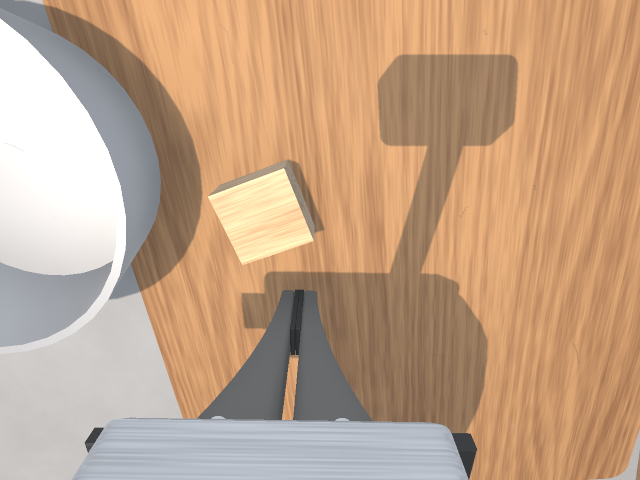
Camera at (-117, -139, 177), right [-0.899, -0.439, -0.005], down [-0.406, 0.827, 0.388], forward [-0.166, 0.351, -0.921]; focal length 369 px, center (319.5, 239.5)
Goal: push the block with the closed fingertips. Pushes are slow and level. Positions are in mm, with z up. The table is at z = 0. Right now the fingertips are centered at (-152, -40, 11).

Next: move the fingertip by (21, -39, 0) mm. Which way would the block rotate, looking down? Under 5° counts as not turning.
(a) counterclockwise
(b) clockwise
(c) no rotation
a
